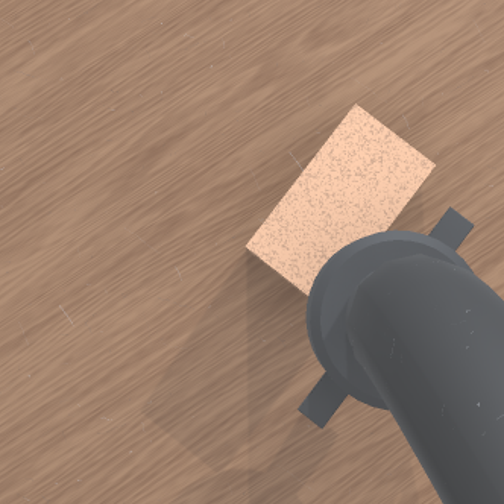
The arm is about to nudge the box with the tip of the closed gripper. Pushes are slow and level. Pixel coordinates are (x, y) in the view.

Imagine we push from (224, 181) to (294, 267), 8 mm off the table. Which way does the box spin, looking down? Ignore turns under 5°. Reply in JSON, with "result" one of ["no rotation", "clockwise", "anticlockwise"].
{"result": "anticlockwise"}
